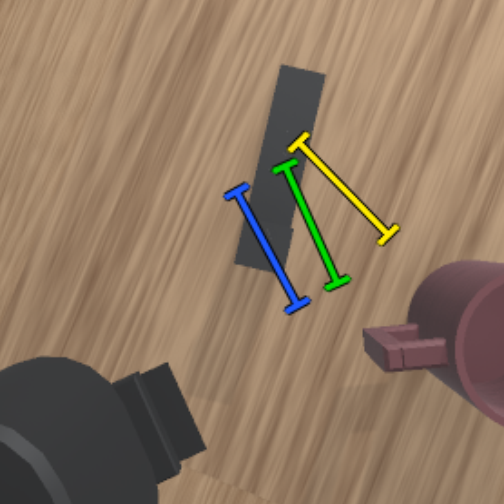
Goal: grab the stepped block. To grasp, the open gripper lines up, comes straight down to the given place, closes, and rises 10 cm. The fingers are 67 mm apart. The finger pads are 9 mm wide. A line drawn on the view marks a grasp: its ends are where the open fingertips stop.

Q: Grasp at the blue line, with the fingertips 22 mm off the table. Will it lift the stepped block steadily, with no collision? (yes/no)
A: yes
